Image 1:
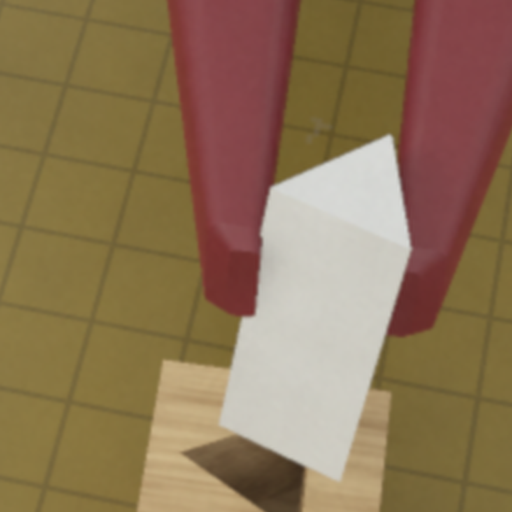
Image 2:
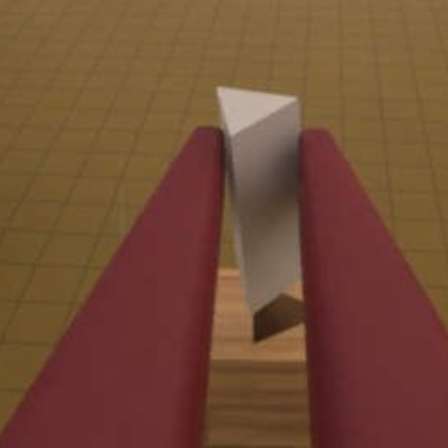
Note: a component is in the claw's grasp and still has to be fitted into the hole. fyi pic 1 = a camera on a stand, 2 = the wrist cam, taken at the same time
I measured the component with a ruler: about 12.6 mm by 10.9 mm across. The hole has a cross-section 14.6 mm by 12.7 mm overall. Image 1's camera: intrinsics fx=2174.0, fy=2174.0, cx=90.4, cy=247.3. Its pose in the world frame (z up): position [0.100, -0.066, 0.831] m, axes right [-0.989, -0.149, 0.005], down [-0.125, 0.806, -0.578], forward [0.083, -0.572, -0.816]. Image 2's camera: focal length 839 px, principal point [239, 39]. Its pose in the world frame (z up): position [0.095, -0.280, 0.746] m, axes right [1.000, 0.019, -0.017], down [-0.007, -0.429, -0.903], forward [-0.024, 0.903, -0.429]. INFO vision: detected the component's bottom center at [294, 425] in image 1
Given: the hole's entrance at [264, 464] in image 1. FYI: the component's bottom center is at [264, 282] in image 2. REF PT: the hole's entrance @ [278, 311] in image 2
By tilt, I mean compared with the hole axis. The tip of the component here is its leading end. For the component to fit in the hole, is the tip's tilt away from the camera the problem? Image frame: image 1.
No

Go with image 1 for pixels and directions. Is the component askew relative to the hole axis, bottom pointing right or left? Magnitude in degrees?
Left, 3.5°

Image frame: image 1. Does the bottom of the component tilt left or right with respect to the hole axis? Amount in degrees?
Left, 3.5°

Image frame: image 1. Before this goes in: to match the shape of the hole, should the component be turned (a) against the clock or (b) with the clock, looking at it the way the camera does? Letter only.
b

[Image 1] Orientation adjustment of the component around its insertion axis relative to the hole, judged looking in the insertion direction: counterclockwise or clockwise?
clockwise

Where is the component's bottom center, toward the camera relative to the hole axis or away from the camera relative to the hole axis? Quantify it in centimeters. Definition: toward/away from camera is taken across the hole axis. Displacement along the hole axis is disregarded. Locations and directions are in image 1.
Away, 0.08 cm

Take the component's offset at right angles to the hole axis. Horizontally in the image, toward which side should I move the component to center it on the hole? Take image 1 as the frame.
The left.

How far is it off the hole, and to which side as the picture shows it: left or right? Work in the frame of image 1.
2.3 mm to the right

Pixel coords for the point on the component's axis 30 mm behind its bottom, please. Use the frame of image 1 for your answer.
[348, 224]

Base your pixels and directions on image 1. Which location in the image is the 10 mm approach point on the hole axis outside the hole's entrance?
[272, 412]

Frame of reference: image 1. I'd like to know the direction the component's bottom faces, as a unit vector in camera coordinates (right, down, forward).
[-0.08, 0.63, 0.77]

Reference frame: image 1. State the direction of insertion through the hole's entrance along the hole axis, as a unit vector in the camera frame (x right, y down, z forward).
[0.00, 0.58, 0.82]

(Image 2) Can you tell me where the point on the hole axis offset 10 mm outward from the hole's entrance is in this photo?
[279, 263]

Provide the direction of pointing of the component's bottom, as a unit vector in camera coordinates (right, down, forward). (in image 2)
[0.08, 0.86, 0.50]

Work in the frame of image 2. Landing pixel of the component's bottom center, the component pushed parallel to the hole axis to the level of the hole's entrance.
[264, 314]

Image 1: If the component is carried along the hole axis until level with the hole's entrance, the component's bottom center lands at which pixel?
[289, 461]

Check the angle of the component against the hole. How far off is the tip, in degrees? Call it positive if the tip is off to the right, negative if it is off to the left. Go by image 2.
+3.6°

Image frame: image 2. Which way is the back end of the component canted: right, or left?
It's canted left.

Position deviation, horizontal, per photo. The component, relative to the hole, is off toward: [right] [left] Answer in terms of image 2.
Left

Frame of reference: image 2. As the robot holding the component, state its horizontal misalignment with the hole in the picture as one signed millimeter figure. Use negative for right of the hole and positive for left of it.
+2.3 mm
